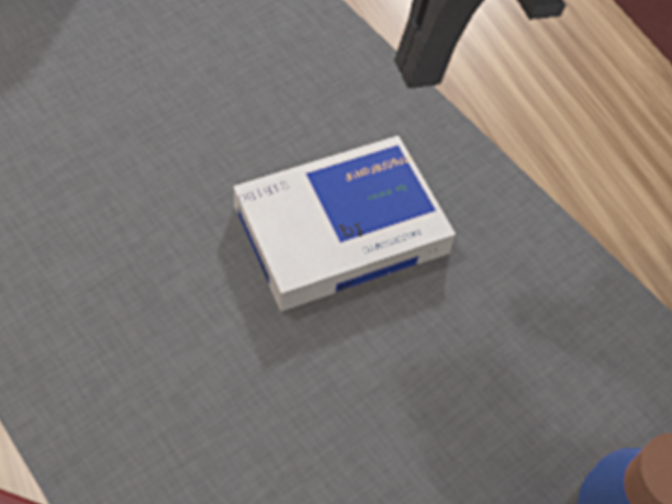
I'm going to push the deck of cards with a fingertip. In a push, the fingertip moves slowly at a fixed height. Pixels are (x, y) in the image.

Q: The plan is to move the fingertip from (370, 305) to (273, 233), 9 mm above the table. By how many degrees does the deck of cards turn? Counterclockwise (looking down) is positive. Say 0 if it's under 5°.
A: -41
